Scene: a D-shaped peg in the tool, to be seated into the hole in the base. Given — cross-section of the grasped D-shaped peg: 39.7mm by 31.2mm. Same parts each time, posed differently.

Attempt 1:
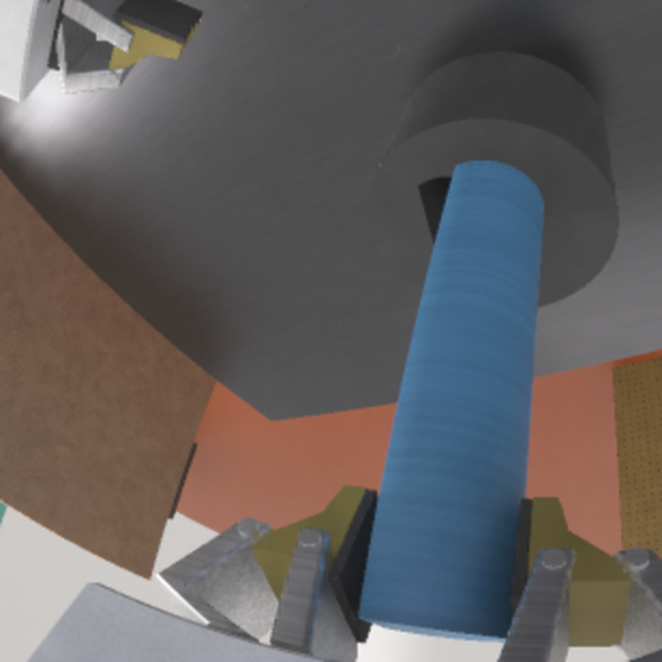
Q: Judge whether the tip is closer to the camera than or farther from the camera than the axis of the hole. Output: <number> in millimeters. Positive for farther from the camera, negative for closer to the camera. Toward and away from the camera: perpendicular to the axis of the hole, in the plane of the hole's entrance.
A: -19.8
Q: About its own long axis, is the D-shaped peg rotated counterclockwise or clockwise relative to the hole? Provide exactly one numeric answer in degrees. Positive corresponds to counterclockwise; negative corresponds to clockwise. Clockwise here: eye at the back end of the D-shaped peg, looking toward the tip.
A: -10.7
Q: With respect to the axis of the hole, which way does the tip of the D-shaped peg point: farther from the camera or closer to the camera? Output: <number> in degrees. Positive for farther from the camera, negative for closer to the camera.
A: -2.0

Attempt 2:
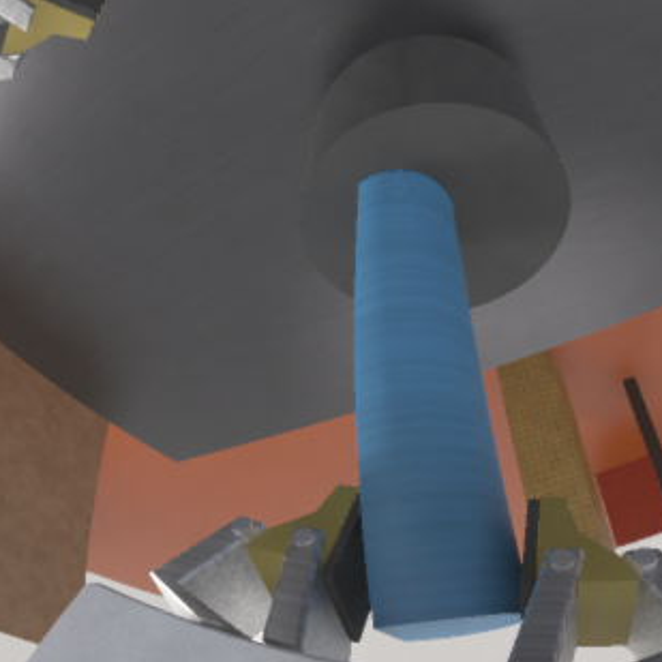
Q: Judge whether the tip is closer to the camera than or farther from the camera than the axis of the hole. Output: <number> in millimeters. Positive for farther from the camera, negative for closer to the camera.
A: 0.1
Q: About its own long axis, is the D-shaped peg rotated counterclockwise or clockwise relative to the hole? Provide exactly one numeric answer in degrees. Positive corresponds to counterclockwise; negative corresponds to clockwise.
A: 0.0
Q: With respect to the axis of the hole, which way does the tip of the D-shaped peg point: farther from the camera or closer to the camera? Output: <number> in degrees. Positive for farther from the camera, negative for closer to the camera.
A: 0.0
